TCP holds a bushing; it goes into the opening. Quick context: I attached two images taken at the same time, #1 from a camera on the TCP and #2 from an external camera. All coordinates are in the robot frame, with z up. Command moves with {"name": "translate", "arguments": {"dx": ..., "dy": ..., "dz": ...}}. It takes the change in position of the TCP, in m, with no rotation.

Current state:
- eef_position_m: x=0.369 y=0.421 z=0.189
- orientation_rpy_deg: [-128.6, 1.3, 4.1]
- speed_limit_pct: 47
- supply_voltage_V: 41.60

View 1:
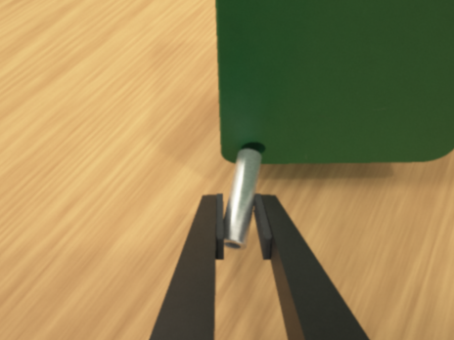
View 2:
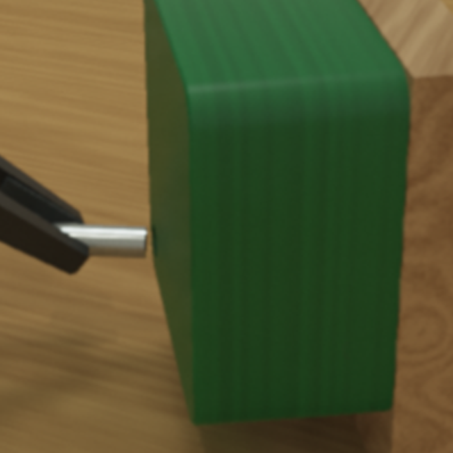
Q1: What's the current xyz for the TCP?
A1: x=0.369 y=0.421 z=0.189
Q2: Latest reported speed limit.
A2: 47%
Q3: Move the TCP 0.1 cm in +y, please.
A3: {"name": "translate", "arguments": {"dx": 0.000, "dy": 0.001, "dz": 0.000}}
